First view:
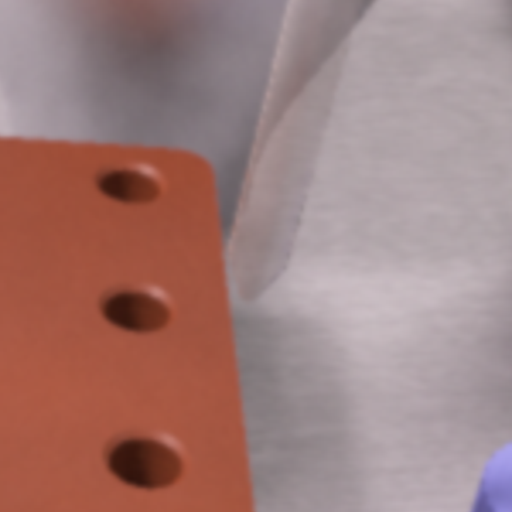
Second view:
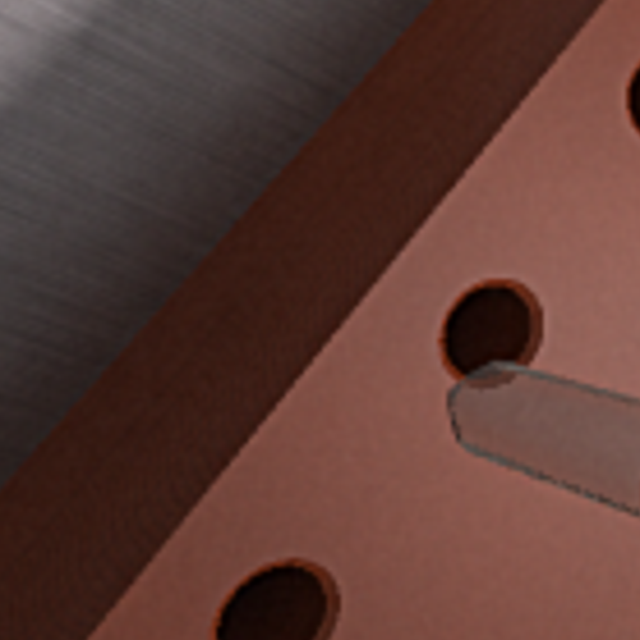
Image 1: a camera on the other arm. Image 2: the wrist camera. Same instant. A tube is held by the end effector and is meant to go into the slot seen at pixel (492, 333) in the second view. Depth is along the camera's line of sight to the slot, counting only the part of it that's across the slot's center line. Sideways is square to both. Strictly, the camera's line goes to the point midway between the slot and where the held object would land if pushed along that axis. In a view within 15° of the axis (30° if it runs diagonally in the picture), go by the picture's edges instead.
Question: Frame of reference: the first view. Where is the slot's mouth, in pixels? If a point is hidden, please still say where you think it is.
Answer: (146, 458)
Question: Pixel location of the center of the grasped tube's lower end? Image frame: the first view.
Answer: (247, 297)
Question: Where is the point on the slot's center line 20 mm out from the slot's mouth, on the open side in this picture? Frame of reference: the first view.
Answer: (164, 348)
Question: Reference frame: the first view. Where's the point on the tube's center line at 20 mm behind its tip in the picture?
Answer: (278, 181)
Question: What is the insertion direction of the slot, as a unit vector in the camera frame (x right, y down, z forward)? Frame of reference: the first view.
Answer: [-0.07, 0.77, 0.63]
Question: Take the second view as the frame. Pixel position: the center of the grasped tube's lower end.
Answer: (456, 396)
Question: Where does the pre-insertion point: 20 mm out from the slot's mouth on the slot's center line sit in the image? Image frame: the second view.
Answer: (587, 371)
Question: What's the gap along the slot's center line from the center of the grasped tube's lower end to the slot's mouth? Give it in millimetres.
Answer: 22 mm
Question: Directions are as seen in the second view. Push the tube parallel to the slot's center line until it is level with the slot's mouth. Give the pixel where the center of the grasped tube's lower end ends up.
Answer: (358, 348)
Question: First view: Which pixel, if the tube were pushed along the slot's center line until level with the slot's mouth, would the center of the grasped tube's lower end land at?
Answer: (223, 420)
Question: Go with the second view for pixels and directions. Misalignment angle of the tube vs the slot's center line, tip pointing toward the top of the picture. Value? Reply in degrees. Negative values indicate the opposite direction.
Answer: -4
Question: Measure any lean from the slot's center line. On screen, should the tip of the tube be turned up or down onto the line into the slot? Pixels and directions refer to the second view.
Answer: up
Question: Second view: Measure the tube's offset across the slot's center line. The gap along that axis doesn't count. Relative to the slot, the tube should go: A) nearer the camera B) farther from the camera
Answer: B
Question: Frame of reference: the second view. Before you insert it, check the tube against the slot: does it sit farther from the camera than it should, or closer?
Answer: Closer
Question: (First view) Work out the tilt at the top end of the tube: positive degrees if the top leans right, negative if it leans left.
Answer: +3°
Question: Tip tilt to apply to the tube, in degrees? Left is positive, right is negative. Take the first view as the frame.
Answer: -3°
